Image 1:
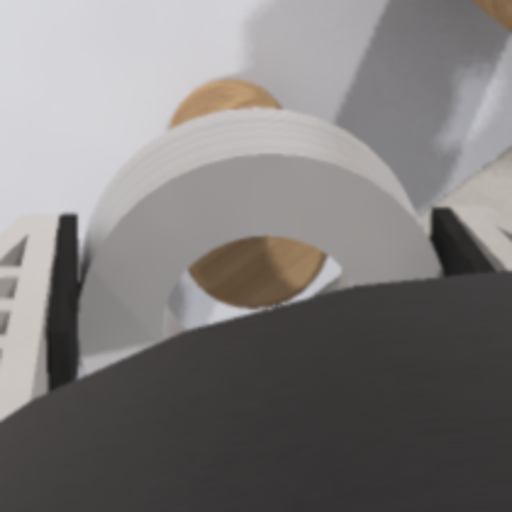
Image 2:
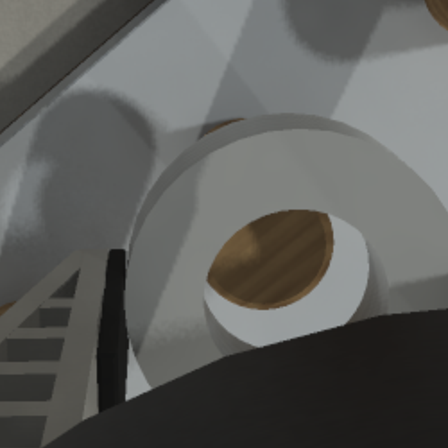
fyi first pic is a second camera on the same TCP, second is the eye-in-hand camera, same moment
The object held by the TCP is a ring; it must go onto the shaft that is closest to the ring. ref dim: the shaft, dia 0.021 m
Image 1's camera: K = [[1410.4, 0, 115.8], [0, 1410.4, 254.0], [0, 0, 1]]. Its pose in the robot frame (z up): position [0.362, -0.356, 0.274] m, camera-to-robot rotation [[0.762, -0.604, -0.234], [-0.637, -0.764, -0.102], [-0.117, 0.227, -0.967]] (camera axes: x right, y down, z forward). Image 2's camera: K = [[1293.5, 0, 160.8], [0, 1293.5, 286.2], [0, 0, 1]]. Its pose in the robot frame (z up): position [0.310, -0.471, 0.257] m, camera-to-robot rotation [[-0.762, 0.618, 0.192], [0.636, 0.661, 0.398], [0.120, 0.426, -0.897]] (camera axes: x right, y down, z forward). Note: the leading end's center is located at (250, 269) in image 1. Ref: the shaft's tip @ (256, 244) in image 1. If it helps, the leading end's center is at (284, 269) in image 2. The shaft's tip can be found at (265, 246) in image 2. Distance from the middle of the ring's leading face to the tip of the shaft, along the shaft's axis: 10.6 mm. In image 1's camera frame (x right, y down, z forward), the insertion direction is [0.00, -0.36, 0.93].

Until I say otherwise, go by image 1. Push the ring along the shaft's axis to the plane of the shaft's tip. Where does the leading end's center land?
(243, 240)
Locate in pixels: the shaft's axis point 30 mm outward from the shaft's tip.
(280, 333)
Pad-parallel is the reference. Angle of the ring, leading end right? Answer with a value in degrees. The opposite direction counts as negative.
0.1
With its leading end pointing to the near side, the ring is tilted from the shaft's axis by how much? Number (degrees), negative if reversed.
2.6
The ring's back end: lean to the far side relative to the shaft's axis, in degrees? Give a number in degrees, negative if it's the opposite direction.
2.6
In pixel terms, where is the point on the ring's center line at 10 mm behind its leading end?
(257, 302)
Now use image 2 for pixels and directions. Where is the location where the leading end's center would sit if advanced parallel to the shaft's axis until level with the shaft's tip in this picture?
(277, 249)
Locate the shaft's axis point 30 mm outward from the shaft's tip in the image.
(283, 309)
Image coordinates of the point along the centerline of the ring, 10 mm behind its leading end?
(291, 287)
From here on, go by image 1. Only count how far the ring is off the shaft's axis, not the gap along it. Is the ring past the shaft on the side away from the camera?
No
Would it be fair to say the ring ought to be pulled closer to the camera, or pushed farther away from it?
pushed
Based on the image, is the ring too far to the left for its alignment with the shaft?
Yes
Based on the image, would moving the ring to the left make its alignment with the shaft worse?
Yes
